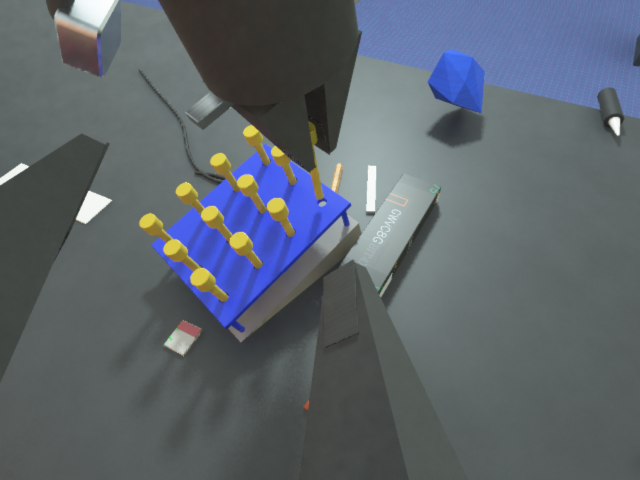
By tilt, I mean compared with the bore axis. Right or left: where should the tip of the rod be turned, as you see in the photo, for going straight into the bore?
right
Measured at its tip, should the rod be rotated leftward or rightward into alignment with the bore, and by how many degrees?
Rightward, 5.2°
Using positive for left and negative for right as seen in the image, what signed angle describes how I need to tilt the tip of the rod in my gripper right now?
-5.2°
